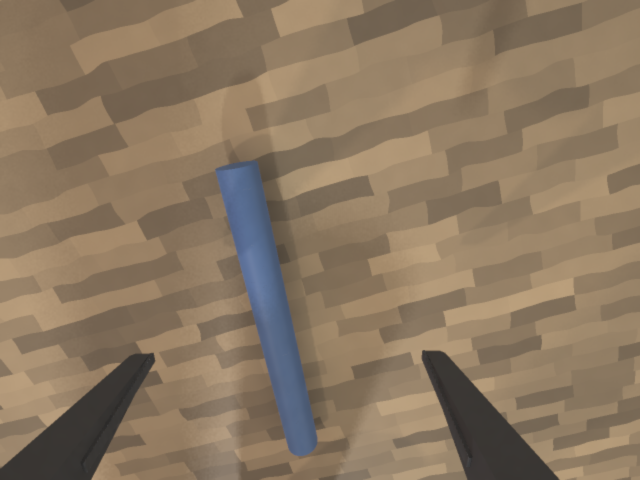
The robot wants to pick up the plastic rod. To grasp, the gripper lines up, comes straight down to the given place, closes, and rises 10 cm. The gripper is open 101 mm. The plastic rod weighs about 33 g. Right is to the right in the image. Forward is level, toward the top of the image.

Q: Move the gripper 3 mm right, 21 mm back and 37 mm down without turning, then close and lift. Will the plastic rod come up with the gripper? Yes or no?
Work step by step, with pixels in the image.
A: Open fingertips: (198, 339) and (401, 337)
Their height above the table: 7 mm
Way in: clear.
The fingers overlap it by 10 mm from their tips.
Width at the pads: 17 mm
Once gripped, the pads press on it about 10° from head-on.
Weight: about 33 g
Center of mass: (275, 326), 8 mm horizontally from the middle of where it's gripped
The pads can hold that.
Answer: Yes

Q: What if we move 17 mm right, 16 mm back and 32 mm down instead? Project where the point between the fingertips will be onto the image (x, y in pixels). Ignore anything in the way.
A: (329, 338)

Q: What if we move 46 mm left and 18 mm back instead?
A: (174, 393)

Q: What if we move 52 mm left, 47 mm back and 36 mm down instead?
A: (195, 382)

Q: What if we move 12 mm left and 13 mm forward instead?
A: (254, 327)

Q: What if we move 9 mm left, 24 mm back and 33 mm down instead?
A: (275, 350)
